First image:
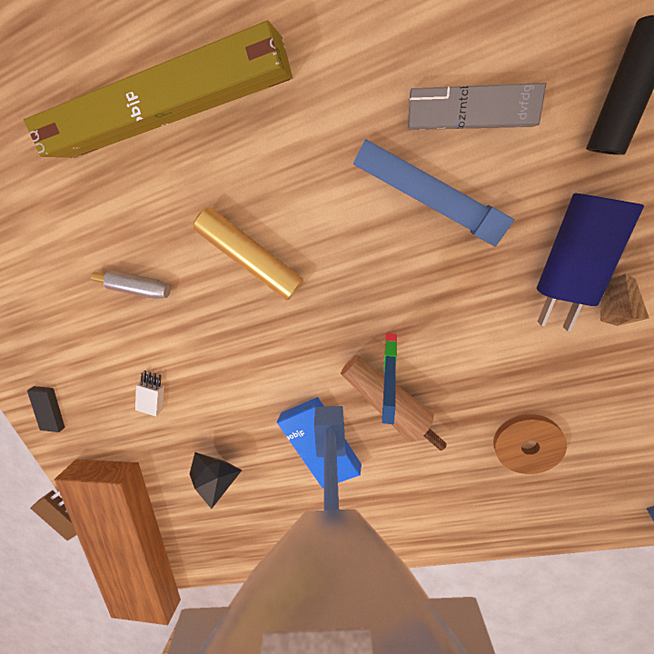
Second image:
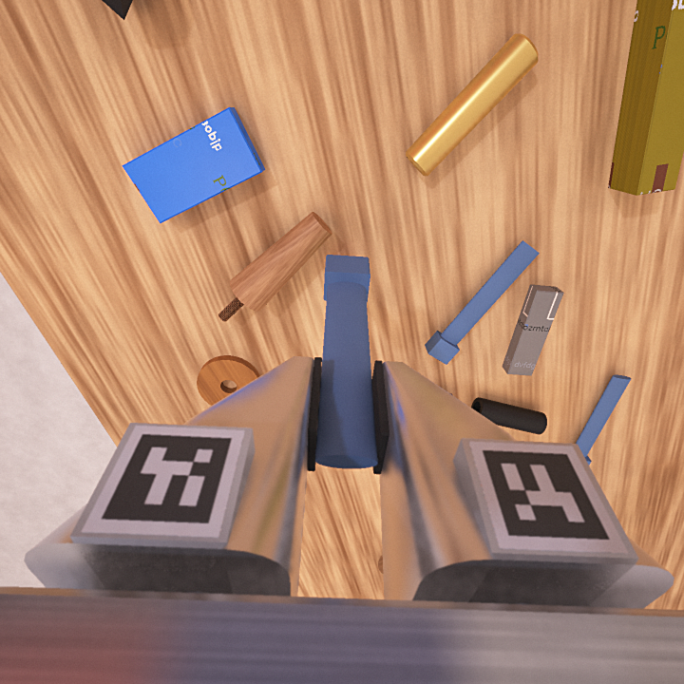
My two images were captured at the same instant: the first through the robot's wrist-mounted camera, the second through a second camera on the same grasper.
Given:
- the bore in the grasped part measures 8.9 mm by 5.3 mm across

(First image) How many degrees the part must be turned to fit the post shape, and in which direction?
4° clockwise

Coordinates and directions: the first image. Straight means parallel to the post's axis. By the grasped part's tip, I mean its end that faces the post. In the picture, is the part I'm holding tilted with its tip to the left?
Yes

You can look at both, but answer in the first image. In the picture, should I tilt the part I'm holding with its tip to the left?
No

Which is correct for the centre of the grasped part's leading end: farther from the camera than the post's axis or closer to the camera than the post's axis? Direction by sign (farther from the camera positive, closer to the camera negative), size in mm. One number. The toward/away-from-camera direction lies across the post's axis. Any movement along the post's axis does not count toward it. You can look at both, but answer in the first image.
3.8
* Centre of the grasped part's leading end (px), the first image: (329, 421)
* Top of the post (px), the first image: (388, 415)
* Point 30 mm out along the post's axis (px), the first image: (387, 467)
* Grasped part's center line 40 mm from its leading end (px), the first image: (331, 501)
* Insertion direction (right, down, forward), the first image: [0.16, -0.37, 0.92]
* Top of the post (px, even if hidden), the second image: (343, 322)
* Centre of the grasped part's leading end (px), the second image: (346, 269)
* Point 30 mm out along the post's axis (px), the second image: (346, 363)
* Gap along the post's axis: 5.5 mm
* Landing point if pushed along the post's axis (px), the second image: (346, 264)
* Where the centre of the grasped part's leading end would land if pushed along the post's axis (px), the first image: (331, 413)

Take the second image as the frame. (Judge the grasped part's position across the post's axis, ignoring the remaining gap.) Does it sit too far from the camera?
No.

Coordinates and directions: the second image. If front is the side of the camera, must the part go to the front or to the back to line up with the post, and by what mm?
To the back, 23.0 mm.
